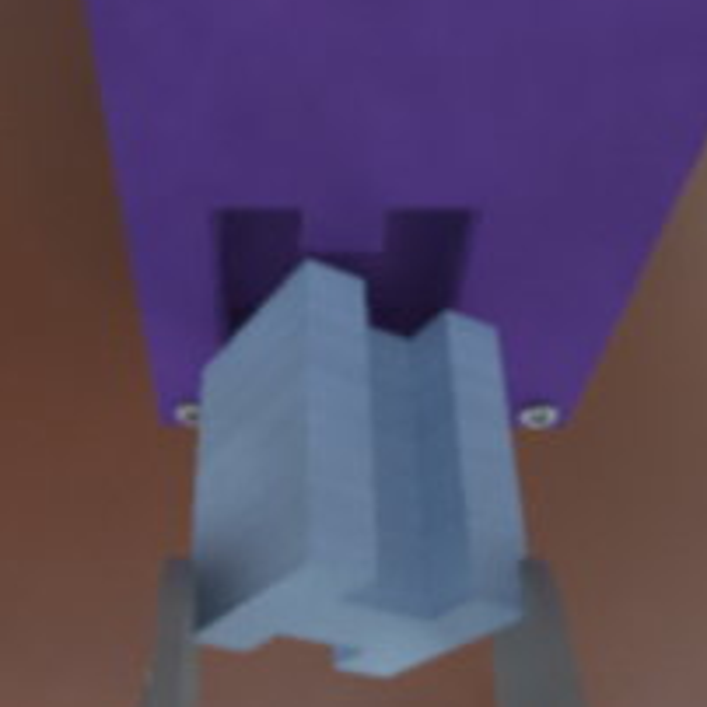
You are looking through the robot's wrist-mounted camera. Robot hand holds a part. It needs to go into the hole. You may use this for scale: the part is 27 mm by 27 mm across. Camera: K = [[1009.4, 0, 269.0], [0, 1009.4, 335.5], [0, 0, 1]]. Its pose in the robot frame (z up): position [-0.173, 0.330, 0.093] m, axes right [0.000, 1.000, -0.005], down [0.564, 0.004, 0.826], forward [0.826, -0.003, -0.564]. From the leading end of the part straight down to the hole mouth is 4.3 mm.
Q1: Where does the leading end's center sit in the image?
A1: (344, 350)

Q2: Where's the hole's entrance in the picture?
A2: (337, 291)

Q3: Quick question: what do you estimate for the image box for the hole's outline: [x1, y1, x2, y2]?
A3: [218, 213, 471, 355]

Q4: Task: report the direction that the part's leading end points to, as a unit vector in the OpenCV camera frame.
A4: [0.01, -0.83, 0.56]

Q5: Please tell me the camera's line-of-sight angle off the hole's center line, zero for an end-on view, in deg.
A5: 53°

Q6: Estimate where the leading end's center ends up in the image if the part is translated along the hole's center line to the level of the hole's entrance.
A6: (343, 322)

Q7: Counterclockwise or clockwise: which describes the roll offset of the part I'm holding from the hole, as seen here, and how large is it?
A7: Clockwise, 29°.

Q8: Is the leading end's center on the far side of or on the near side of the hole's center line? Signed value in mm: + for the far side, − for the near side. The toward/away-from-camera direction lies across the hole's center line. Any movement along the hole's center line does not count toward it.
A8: 6.9

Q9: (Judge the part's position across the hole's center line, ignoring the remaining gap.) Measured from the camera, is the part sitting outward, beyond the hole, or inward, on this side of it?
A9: Outward

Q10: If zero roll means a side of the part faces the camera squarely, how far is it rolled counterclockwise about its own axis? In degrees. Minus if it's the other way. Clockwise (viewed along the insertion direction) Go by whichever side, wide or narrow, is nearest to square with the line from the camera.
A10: -33

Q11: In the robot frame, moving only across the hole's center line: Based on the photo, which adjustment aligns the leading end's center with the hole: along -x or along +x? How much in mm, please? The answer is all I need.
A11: -x, 6.8 mm

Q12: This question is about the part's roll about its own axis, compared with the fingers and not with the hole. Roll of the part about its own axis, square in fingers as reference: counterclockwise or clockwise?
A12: clockwise

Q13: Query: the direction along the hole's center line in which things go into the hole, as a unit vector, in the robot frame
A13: [0.00, 0.00, -1.00]

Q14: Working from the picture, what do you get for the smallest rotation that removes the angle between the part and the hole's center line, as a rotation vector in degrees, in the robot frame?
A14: [-1, 0, 0]

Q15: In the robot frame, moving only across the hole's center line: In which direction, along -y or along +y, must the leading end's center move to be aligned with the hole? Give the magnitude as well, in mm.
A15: -y, 1.1 mm

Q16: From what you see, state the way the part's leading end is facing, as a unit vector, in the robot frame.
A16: [0.00, 0.01, -1.00]
